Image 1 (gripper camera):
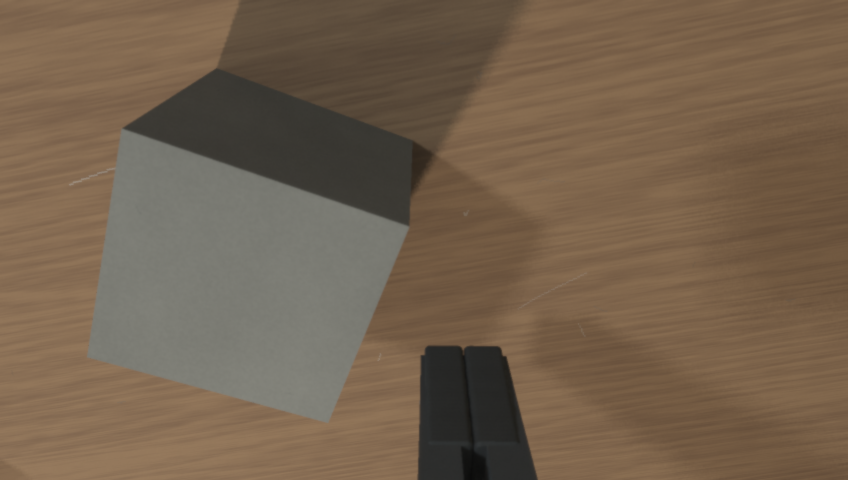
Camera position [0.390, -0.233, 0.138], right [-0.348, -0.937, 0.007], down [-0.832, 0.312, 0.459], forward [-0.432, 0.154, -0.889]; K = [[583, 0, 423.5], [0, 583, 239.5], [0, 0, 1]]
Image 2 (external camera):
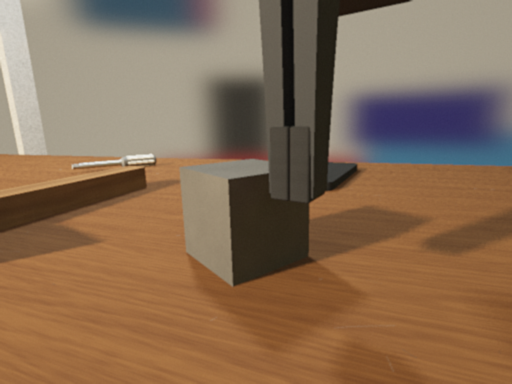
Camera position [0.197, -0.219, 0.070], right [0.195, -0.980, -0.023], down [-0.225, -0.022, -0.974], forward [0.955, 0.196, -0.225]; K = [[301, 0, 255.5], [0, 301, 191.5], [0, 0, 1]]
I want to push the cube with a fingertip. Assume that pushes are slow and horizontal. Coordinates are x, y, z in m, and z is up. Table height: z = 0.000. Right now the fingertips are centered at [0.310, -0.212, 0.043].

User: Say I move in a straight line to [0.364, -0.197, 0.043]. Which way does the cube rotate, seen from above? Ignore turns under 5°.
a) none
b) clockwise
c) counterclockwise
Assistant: c

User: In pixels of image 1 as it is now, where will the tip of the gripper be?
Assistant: [280, 176]

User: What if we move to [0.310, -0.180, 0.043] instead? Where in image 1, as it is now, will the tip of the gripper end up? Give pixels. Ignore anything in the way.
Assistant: [320, 416]
